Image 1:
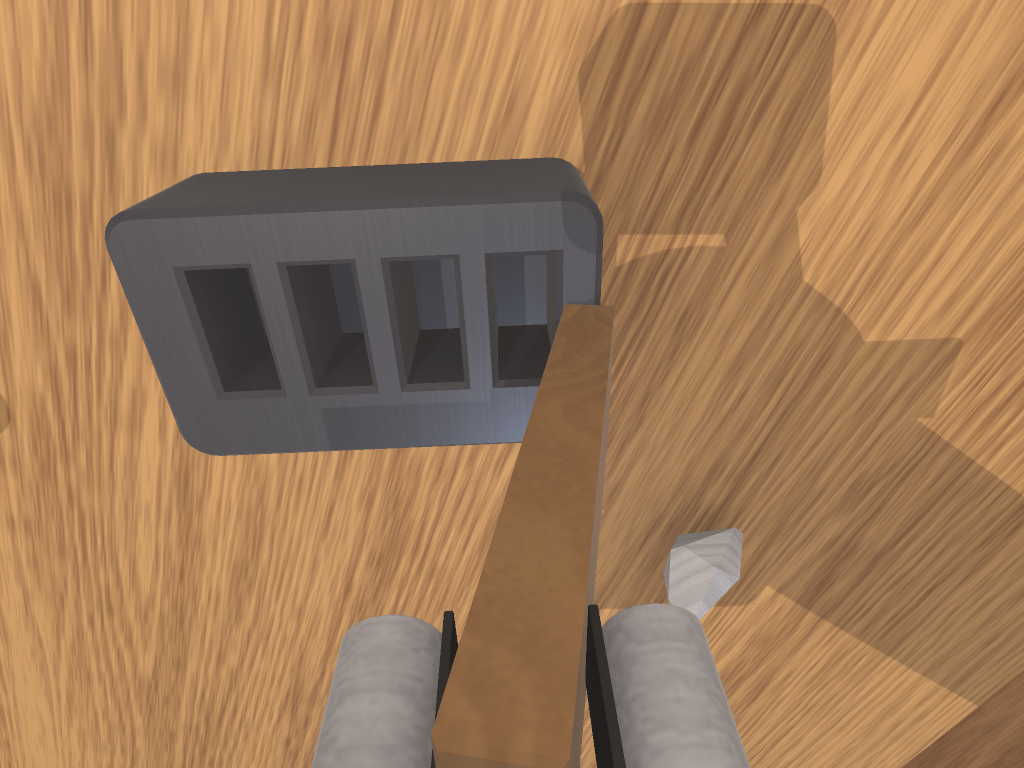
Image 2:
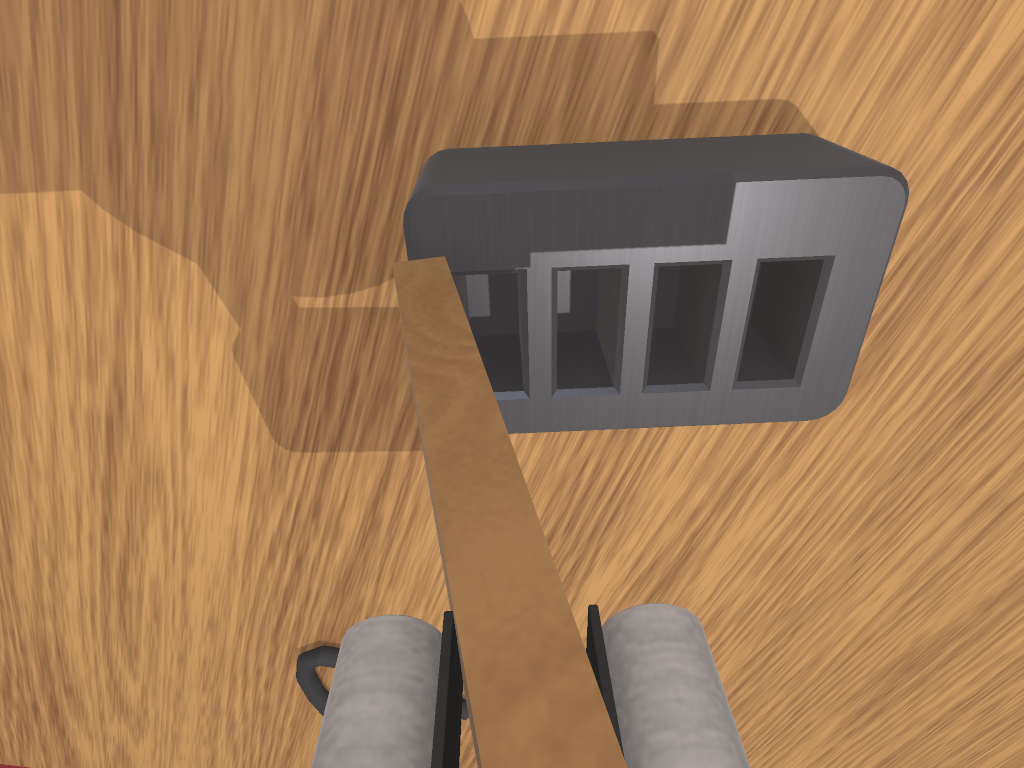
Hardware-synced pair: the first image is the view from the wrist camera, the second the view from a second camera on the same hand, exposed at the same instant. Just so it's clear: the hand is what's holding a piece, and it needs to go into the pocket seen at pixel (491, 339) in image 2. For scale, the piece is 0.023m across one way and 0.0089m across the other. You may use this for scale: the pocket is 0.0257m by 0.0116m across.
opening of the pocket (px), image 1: (525, 323)
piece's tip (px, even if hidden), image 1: (588, 361)
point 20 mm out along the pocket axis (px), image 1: (531, 378)
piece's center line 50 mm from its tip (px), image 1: (556, 547)
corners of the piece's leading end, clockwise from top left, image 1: (568, 305), (611, 307), (606, 412), (566, 410)
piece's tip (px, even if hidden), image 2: (425, 317)
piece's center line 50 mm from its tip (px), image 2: (478, 532)
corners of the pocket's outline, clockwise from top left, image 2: (455, 278), (520, 275), (523, 394), (466, 396)
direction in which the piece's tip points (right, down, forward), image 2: [-0.23, -0.57, 0.79]
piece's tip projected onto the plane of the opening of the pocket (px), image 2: (427, 309)
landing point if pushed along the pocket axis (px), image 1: (585, 353)

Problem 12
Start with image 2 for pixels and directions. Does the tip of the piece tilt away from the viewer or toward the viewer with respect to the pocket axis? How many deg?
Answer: toward, 2°

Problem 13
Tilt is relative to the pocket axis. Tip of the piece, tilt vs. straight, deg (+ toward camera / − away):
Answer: 2°

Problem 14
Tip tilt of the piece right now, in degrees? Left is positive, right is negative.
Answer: +12°

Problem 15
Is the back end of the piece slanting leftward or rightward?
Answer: It slants rightward.

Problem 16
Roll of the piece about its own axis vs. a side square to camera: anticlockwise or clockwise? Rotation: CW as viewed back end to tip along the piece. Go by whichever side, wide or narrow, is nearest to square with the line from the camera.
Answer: clockwise

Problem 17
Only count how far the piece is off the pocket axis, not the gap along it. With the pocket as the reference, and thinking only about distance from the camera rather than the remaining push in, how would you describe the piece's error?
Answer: Closer to the camera than the target

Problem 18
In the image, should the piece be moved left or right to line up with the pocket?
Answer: Right

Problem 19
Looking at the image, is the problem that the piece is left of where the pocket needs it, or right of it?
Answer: It's left of it.

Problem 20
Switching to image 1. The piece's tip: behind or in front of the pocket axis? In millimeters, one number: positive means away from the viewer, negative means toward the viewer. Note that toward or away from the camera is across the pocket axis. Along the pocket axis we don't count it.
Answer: 8.8

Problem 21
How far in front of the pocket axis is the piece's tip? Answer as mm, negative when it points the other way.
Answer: -8.8
